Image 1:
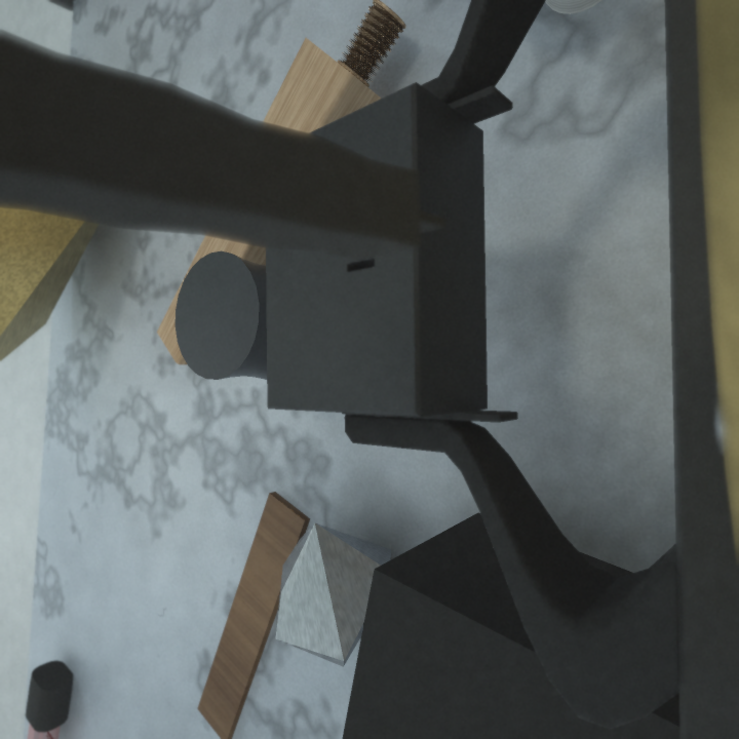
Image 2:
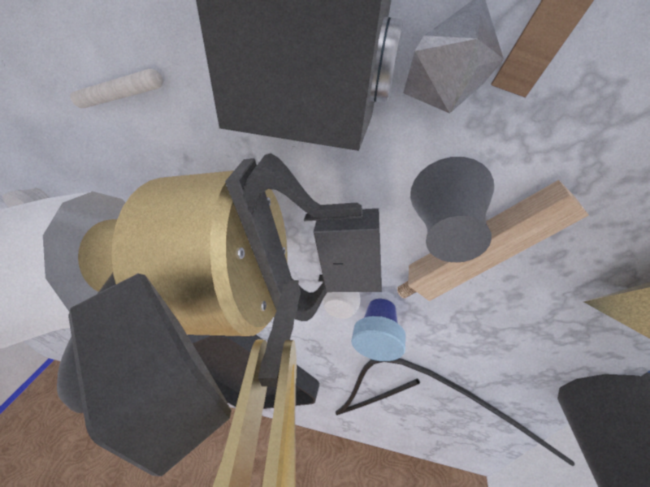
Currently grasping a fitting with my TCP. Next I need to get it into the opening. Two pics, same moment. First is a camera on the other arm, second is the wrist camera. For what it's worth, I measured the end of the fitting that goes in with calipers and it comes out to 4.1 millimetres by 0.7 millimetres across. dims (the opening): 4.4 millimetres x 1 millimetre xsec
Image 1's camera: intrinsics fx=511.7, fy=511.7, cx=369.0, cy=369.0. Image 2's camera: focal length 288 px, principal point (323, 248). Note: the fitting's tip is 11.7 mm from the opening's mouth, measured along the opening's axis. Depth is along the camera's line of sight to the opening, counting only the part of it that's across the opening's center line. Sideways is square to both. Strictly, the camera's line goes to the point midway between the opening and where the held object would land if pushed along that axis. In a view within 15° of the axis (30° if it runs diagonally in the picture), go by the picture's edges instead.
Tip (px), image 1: (426, 227)
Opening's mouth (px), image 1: (360, 265)
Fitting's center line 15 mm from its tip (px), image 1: (276, 192)
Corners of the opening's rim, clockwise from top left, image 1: (347, 263), (374, 258), (374, 266), (347, 271)
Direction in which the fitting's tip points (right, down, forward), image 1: [0.70, -0.06, 0.72]
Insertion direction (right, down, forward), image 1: [0.66, 0.00, 0.75]
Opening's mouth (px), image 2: (338, 263)
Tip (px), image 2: (294, 280)
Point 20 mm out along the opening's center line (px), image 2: (333, 297)
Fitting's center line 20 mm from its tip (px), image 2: (285, 316)
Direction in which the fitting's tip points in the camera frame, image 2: [0.09, -0.59, 0.80]
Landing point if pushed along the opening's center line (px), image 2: (299, 262)
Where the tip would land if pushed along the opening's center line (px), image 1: (493, 252)

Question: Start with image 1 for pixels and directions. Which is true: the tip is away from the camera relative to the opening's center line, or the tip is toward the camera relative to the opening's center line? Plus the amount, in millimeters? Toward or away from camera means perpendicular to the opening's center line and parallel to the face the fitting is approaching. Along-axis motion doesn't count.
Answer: Toward, 17.1 mm

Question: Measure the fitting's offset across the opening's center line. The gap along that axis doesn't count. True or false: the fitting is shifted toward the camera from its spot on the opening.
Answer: True

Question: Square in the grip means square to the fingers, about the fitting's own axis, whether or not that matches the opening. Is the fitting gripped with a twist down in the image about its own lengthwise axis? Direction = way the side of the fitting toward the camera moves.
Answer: No

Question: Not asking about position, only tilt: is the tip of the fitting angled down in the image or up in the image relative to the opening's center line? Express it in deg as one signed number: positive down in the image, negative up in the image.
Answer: -4

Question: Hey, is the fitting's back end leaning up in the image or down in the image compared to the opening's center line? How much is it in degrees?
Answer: Down, 4 degrees

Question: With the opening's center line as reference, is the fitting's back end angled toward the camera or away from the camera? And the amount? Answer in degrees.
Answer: Away, 2 degrees

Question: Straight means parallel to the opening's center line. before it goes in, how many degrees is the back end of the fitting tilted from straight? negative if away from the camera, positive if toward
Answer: -2°

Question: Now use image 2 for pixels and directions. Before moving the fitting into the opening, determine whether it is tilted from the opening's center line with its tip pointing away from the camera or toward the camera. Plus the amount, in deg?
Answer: Away, 4 degrees

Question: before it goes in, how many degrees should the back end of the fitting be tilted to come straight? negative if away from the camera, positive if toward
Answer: -4°
